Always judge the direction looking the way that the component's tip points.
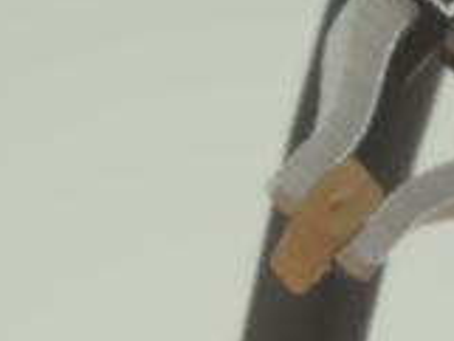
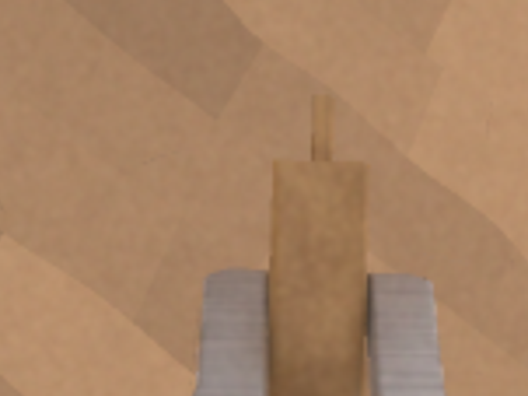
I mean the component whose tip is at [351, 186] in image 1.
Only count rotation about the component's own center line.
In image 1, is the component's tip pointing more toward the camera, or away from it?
Toward
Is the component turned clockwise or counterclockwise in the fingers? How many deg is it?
7.9° counterclockwise
